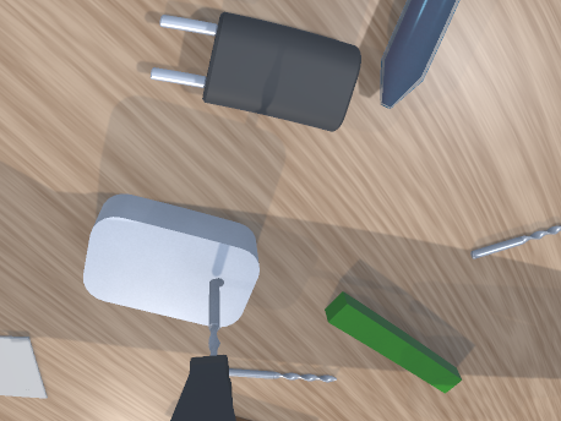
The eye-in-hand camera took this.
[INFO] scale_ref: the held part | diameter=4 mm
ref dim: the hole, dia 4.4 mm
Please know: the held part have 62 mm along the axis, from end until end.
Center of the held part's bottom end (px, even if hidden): (214, 282)
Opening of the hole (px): (218, 282)
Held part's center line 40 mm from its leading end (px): (214, 351)
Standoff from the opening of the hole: 2 mm
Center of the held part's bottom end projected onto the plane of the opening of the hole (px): (214, 280)
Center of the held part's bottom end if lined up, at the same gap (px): (218, 285)

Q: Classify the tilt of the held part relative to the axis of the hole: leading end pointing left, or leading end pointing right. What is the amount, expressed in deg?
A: 0 degrees

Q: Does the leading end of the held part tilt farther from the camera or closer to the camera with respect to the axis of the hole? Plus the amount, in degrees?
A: Farther, 1 degree
